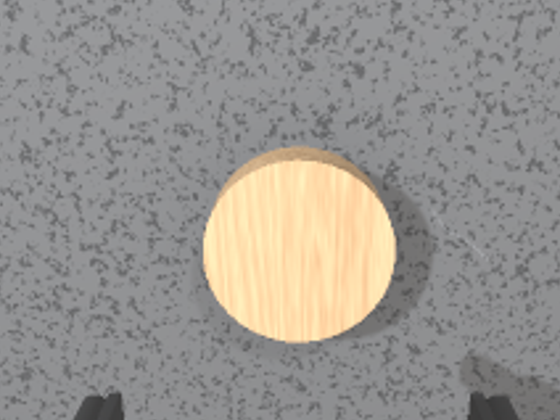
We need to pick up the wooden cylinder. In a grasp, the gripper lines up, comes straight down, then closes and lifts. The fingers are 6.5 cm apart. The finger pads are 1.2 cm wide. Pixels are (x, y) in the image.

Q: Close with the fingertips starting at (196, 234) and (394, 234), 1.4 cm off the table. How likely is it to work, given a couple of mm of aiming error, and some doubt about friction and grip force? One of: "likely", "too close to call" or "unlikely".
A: too close to call
